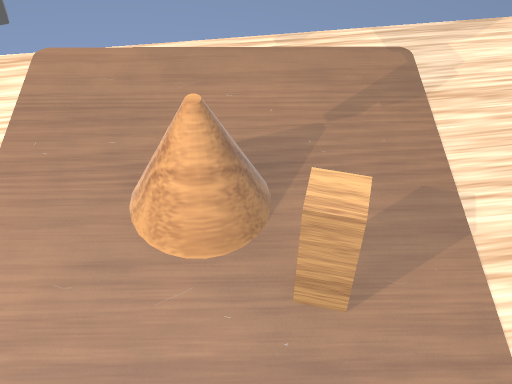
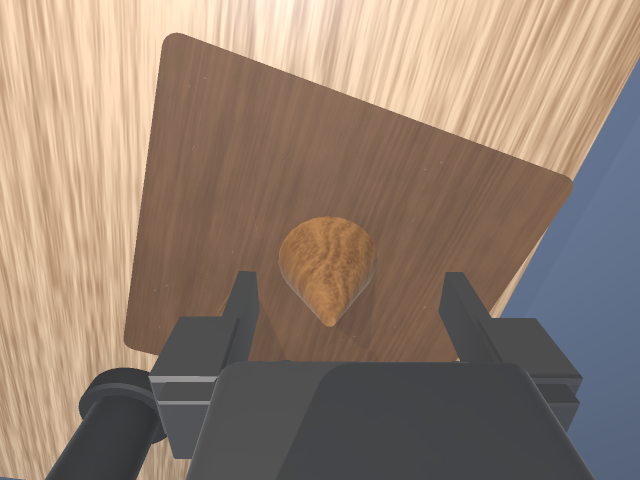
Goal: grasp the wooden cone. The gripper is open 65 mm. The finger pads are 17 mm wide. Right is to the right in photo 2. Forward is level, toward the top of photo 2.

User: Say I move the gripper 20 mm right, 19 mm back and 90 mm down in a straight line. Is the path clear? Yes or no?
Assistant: Yes
